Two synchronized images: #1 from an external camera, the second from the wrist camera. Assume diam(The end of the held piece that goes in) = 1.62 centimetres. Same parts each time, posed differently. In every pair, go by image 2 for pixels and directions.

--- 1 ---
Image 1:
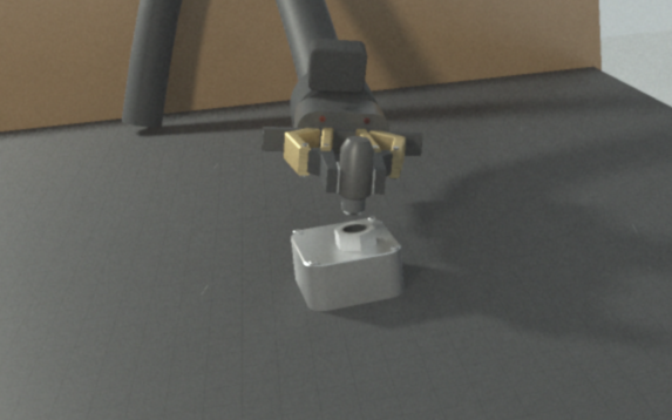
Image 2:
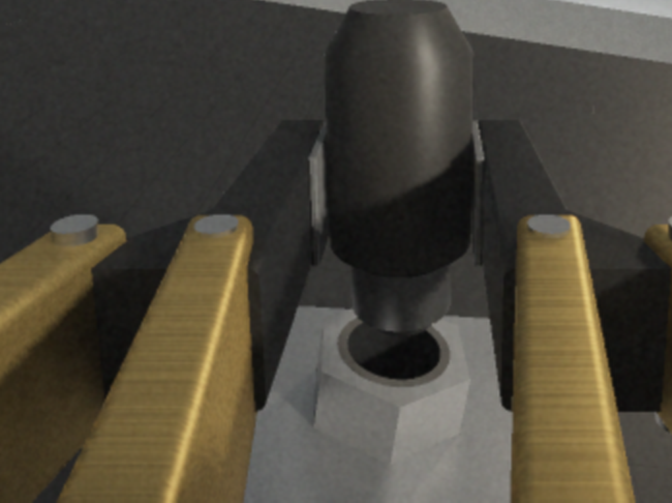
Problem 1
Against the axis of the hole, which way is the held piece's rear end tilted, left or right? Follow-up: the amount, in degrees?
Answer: 9 deg left
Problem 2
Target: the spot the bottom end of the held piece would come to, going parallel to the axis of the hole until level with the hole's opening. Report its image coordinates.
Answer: (392, 366)
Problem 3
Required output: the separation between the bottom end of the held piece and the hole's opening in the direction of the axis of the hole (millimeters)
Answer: 9.9

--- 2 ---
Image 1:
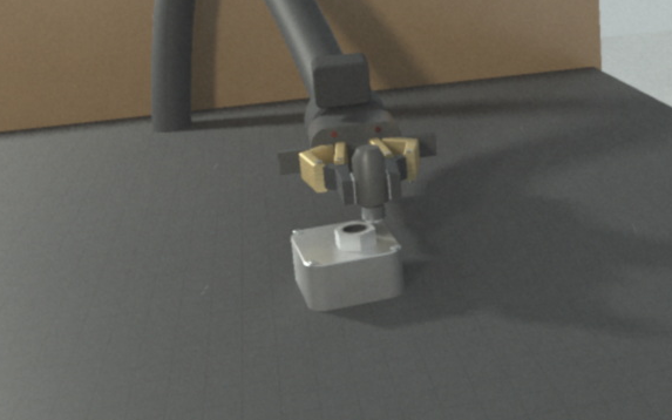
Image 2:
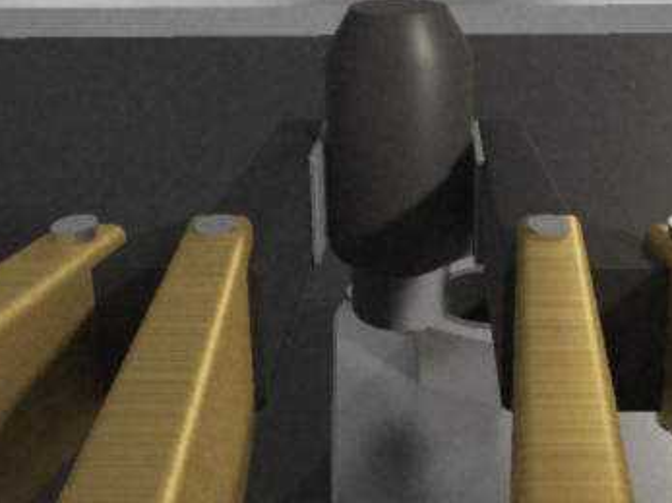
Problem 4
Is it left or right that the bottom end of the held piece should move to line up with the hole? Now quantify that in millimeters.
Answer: 14.3 mm right
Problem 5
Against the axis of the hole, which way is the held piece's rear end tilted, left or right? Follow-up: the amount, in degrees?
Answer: 0 deg
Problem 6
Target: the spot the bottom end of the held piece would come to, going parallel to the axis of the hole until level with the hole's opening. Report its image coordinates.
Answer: (401, 322)
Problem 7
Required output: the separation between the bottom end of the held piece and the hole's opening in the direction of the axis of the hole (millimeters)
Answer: 1.3

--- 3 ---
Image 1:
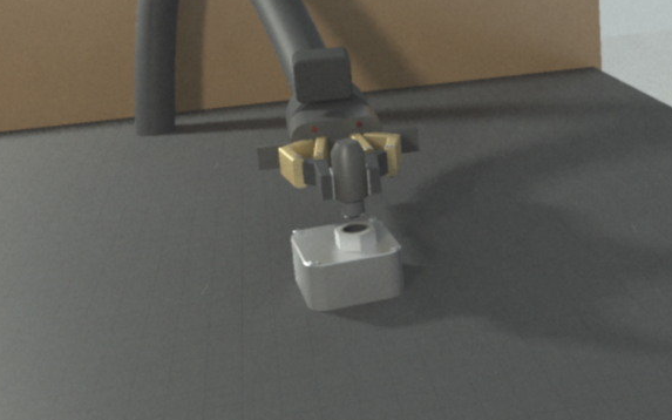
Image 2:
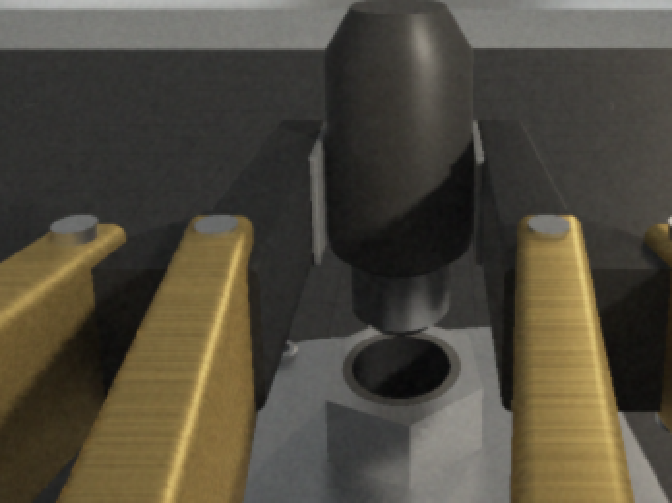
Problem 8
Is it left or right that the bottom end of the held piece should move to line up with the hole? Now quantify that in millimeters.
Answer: 0.0 mm
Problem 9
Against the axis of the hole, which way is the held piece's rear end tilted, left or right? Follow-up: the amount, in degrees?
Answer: 0 deg
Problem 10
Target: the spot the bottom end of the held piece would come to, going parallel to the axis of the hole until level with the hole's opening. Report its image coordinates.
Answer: (401, 365)
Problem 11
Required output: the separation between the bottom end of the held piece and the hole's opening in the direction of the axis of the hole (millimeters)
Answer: 9.3
